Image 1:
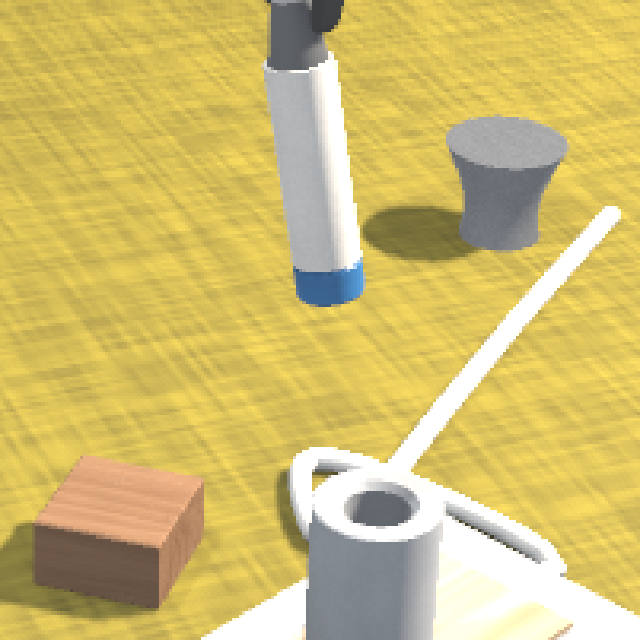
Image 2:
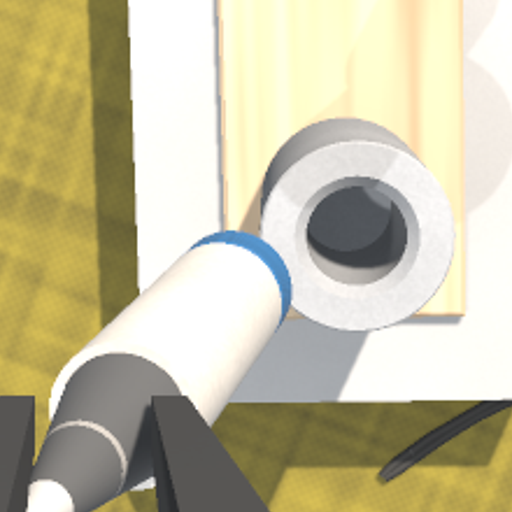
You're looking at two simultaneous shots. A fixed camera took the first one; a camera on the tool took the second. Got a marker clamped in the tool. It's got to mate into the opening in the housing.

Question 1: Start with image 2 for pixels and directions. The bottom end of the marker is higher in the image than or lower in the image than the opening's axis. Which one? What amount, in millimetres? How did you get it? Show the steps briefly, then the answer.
Leading end at [234, 286], opening at [357, 237]
Gap along the axis ≈ 45.6 mm
Pushed straight in, it lands at [241, 233]
Its miss has a component of 2.6 px up in the image
Scale that way ≈ 6.39 px/mm
Offset = 2.6 / 6.39 = 0.4 mm
Answer: Higher, 0.4 mm

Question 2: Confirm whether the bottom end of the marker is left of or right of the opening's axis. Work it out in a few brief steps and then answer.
Leading end at [234, 286], opening at [357, 237]
Gap along the axis ≈ 45.6 mm
Pushed straight in, it lands at [241, 233]
Its miss has a component of 116.1 px left
Scale that way ≈ 6.52 px/mm
Offset = 116.1 / 6.52 = 17.8 mm
Answer: Left

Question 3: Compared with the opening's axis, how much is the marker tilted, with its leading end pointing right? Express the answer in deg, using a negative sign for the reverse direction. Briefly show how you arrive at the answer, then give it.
Leading end at [234, 286]
50 mm back along its center line: [132, 406]
If it were straight, that would be at [224, 379]
The difference has a component of 91.7 px left
At about 10.22 px/mm, that's 91.7 / 10.22 = 9.0 mm
Its rear end leans asin(9.0 / 50) = 10° that way, so its leading end points right
Answer: 10

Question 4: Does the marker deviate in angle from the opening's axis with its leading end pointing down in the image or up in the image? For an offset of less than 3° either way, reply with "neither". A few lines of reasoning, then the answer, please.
Leading end at [234, 286]
50 mm back along its center line: [132, 406]
If it were straight, that would be at [224, 379]
The difference has a component of 31.0 px down in the image
At about 9.95 px/mm, that's 31.0 / 9.95 = 3.1 mm
Its rear end leans asin(3.1 / 50) = 4° that way, so its leading end points up in the image
Answer: Up
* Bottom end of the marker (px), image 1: [331, 294]
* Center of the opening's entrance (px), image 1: [377, 503]
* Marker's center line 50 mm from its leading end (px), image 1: [301, 76]
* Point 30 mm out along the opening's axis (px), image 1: [385, 388]
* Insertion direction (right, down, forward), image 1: [-0.06, 0.83, 0.55]
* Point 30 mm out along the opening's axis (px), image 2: [368, 271]
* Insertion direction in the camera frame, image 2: [0.11, -0.15, 0.98]
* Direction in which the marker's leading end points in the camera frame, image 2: [0.28, -0.20, 0.94]
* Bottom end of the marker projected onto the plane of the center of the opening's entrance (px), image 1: [322, 470]

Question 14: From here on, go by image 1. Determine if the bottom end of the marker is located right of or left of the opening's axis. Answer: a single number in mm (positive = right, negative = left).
-12.8
